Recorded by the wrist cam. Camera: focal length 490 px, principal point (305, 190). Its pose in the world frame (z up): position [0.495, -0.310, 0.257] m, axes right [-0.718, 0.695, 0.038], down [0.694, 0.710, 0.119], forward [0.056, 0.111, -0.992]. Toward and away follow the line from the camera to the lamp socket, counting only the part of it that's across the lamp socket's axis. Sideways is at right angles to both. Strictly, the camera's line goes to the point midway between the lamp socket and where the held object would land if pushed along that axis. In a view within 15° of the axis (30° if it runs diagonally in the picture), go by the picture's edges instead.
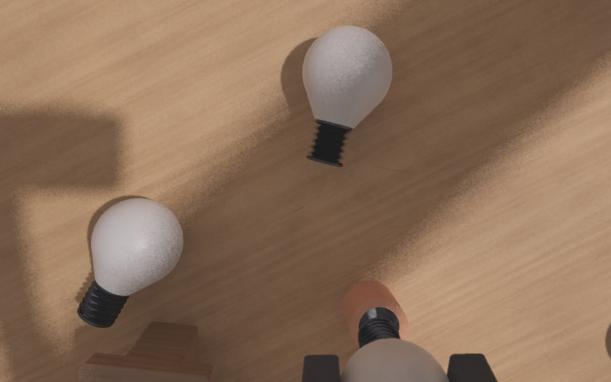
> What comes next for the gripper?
Tilt the held bulb's back end 5° right and 6° to the near side, pivoting on its leading end. Move the held bulb 0.0013 m right and 0.0017 m to the far side. Then push it straight in.
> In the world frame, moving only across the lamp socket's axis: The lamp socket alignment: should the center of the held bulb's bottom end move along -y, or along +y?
+y
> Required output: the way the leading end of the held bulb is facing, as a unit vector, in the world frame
[-0.12, -0.07, -0.99]
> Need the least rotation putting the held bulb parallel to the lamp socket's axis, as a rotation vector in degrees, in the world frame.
[4, -7, 0]
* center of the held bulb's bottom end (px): (377, 334)
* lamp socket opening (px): (379, 326)
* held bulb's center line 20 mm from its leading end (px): (389, 377)
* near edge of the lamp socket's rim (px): (370, 309)
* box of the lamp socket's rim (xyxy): [358, 307, 399, 346]
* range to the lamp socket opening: 15.6 cm
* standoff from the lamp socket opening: 0.0081 m
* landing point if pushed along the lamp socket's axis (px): (372, 323)
